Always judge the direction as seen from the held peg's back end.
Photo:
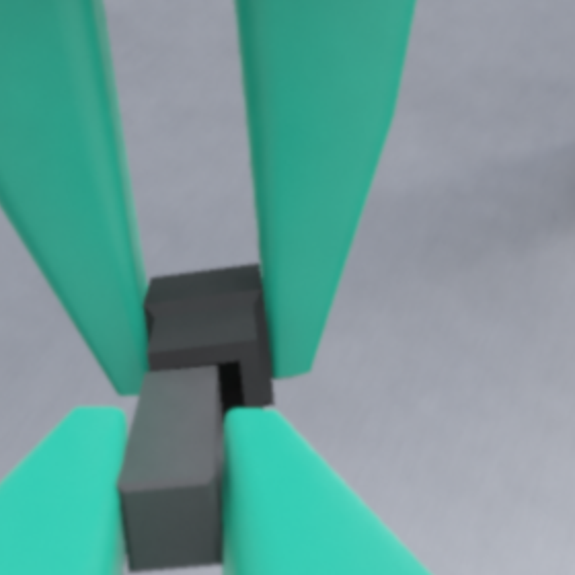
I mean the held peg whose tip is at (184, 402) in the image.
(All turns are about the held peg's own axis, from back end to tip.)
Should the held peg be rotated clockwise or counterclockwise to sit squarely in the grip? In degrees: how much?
7° clockwise
